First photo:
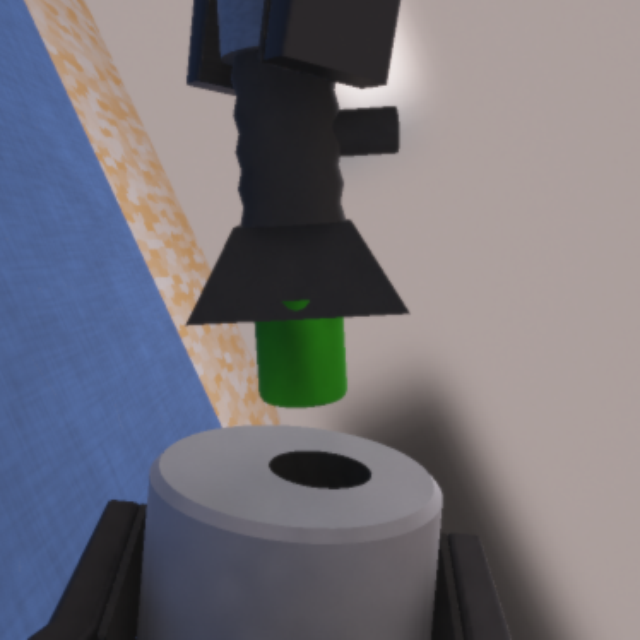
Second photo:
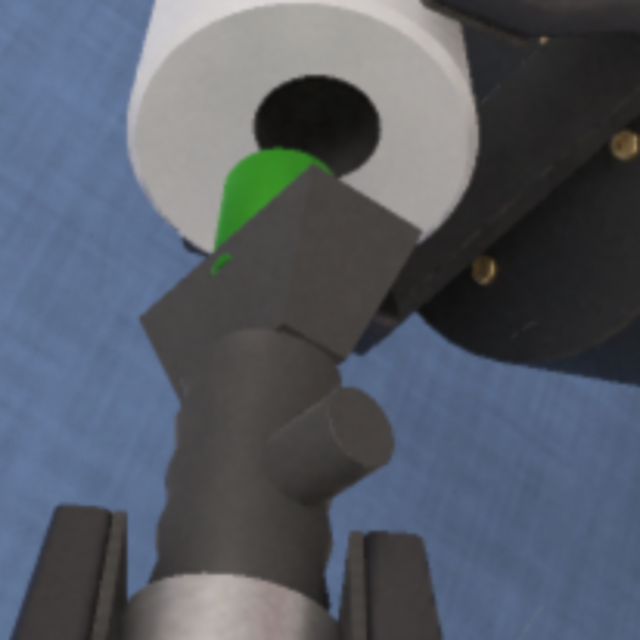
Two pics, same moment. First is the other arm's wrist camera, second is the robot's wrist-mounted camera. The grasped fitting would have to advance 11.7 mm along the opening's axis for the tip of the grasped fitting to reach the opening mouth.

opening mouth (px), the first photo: [320, 468]
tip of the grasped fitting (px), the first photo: [303, 394]
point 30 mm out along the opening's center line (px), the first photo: [334, 292]
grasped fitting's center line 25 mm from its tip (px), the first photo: [294, 251]
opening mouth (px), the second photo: [316, 129]
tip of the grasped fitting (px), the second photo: [283, 190]
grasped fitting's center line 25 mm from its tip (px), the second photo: [265, 346]
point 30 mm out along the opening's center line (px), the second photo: [313, 276]
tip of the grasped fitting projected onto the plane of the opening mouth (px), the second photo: [286, 138]
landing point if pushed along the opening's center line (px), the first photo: [297, 461]

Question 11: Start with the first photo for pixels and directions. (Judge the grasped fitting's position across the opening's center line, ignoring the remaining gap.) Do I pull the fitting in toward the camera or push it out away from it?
Pull it in toward the camera, 2 mm.

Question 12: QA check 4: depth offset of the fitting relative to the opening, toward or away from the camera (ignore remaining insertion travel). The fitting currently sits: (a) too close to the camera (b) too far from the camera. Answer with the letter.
b

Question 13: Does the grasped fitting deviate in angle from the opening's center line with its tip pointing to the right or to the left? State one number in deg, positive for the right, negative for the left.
8

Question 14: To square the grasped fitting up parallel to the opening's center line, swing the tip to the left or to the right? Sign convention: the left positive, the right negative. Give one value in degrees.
8

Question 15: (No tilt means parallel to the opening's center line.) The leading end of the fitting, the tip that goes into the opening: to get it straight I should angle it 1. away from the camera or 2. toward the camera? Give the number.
2
